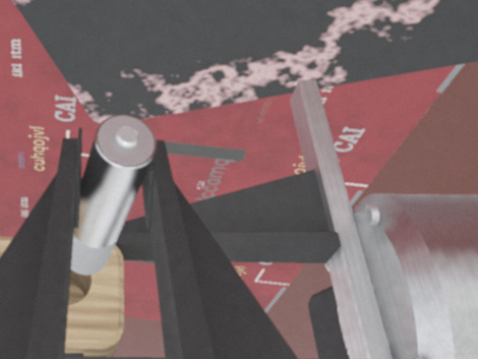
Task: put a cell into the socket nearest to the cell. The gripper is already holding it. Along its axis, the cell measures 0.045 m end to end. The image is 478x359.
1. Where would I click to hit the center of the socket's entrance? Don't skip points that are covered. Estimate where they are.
(67, 279)

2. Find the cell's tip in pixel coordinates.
(85, 251)

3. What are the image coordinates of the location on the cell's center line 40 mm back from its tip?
(121, 152)

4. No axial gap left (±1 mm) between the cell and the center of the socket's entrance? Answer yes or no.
no

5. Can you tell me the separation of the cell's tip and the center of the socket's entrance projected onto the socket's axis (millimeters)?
17 mm

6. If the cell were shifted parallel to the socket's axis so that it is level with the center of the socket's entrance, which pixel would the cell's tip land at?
(82, 275)

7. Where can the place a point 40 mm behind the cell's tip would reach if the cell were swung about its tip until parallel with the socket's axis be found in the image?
(96, 165)

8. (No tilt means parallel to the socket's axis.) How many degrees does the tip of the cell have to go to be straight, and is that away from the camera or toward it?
4.4°, away from the camera

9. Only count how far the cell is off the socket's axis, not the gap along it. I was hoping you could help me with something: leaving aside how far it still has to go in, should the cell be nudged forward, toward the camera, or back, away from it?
forward

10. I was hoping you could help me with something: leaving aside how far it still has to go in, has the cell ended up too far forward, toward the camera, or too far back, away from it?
back

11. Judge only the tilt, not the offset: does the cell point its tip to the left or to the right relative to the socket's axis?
left

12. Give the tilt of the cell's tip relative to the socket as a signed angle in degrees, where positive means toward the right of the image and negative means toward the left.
-5.7°

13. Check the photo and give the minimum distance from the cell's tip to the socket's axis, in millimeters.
4 mm
